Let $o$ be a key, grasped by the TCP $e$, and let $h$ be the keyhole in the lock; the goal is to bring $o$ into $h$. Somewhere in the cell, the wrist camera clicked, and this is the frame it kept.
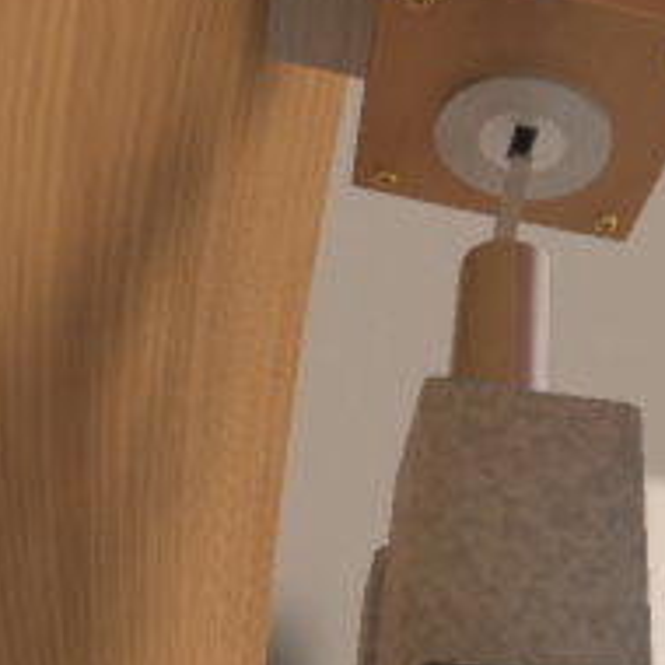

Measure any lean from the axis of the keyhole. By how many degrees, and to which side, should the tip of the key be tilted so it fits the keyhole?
5° to the left
